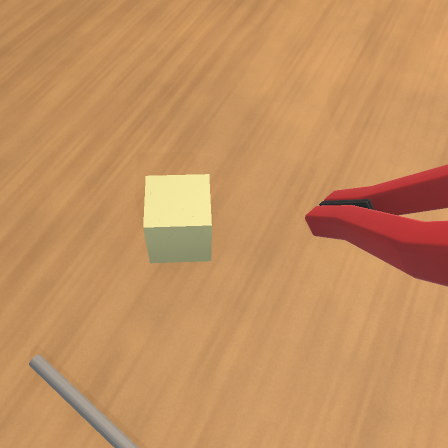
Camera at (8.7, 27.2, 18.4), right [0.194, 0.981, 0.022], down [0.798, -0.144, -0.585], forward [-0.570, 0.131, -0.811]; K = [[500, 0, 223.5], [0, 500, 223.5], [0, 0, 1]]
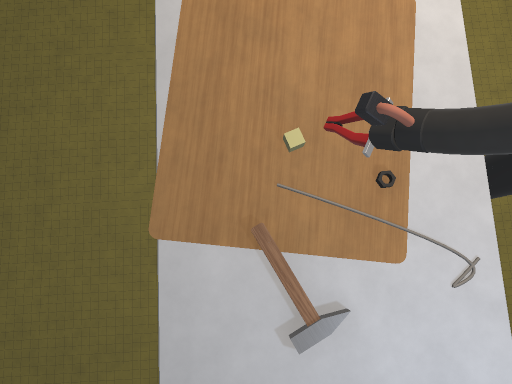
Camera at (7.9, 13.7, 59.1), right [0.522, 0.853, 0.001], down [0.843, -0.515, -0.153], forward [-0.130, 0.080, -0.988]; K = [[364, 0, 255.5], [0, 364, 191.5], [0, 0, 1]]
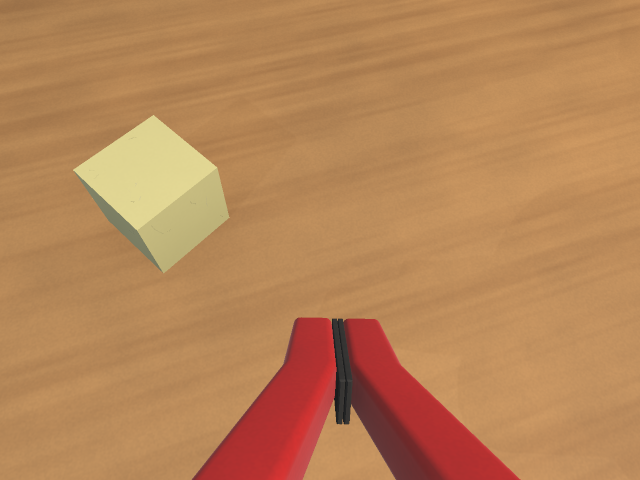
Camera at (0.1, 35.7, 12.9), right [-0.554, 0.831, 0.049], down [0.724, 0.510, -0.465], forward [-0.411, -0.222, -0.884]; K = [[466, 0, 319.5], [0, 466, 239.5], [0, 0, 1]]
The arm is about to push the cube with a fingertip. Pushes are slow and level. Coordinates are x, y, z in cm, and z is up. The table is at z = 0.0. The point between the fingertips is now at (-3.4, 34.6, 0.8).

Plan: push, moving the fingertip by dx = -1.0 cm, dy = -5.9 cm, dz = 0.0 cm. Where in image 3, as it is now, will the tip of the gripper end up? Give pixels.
(189, 201)

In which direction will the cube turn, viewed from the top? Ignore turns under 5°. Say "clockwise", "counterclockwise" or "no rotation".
counterclockwise
